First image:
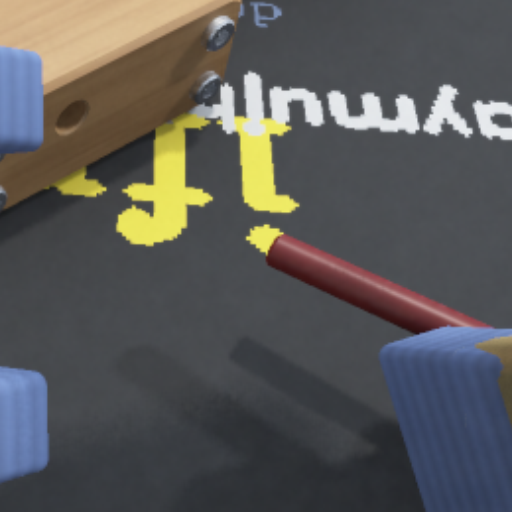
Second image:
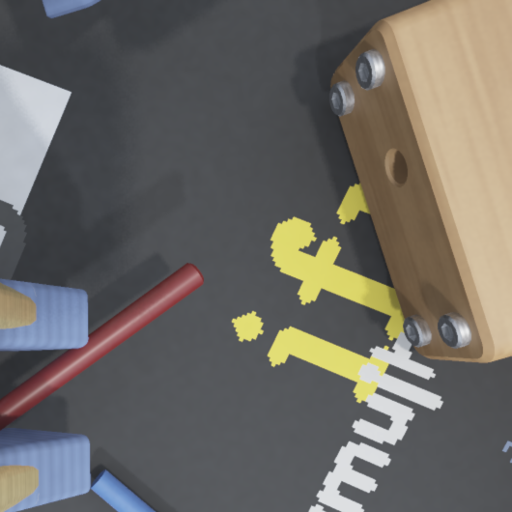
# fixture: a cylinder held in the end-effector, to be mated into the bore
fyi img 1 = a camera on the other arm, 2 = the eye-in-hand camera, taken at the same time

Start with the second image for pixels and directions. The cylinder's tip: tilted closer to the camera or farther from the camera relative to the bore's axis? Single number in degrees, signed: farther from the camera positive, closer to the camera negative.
5

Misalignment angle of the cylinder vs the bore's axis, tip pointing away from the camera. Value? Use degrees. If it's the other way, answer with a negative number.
5

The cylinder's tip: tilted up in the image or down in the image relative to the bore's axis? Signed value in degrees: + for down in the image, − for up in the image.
-18

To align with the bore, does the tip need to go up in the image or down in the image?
up

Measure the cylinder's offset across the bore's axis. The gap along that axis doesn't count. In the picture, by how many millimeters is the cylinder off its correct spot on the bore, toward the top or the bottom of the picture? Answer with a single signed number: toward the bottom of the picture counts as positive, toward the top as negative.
+5.2 mm
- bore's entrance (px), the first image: (72, 117)
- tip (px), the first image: (272, 248)
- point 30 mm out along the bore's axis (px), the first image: (226, 256)
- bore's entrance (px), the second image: (396, 168)
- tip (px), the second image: (197, 272)
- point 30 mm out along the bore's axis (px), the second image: (200, 236)
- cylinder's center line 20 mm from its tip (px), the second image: (96, 345)
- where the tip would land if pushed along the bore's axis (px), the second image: (407, 200)
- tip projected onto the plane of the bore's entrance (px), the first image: (102, 101)
